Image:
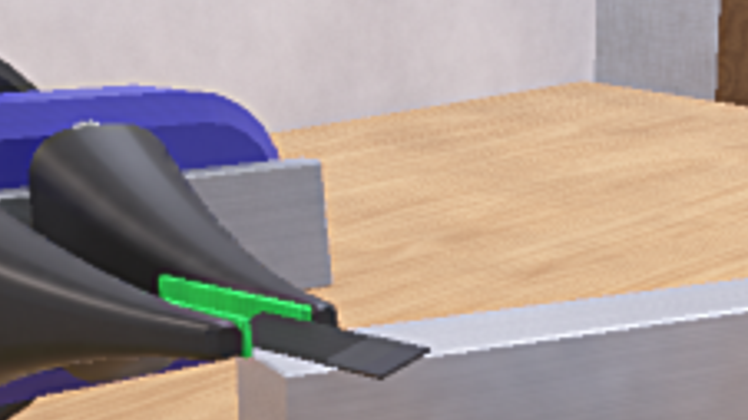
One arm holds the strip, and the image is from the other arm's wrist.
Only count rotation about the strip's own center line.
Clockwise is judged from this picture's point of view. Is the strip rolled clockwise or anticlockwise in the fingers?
Anticlockwise

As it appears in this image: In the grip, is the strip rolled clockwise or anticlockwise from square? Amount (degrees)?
Anticlockwise, 15°
